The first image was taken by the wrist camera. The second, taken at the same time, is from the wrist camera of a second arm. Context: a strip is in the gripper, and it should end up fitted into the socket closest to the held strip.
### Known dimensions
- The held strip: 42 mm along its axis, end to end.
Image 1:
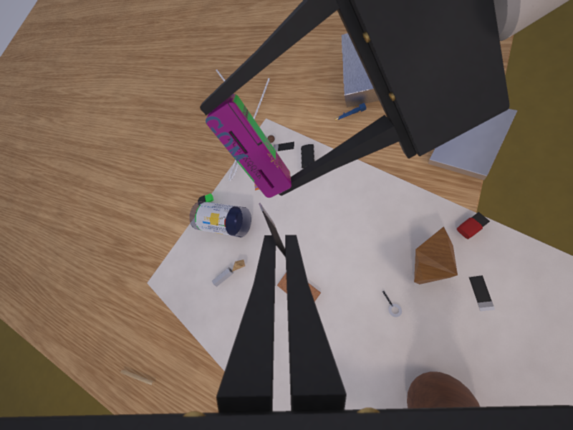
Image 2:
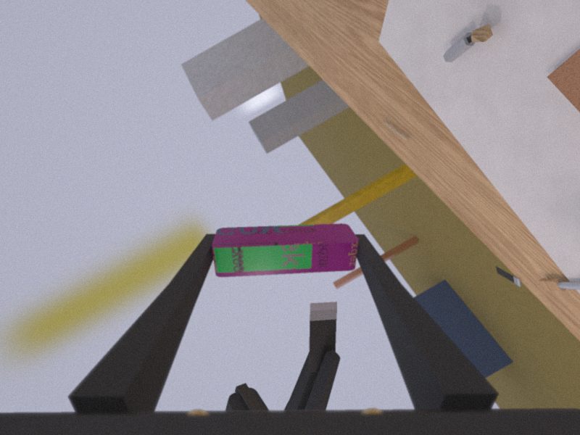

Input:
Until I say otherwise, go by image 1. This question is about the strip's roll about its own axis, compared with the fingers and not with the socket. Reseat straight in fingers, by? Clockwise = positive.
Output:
+29°

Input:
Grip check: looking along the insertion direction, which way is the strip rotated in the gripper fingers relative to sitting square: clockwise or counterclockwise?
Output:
Counterclockwise

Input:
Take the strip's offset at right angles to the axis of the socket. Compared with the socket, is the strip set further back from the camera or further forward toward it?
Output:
Further back

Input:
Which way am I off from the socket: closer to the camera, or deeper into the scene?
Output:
Deeper into the scene.

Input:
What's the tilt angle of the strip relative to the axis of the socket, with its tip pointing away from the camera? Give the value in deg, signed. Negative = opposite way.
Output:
12

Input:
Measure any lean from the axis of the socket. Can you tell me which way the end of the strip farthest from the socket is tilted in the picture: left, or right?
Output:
Right

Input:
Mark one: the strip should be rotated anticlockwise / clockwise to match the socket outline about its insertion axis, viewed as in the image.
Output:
anticlockwise

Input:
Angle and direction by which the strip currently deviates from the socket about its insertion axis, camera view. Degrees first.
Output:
4° clockwise

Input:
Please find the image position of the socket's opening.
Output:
(266,179)

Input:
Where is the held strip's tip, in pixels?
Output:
(266,212)

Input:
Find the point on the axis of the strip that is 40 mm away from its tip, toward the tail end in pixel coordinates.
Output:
(283,252)

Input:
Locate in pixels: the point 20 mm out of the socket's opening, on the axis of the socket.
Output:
(265,197)

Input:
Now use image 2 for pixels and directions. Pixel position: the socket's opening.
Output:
(321,259)

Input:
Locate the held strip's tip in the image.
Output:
(323,302)

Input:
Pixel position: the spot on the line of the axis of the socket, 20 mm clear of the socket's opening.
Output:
(319,290)

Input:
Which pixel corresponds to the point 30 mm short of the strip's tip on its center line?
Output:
(322,352)

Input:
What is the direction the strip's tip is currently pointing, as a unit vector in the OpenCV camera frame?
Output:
[0.01, -0.99, -0.11]

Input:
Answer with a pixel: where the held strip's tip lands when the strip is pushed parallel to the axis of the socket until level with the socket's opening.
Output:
(326,257)

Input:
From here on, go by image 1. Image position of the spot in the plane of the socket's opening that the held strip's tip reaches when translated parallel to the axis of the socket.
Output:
(267,183)
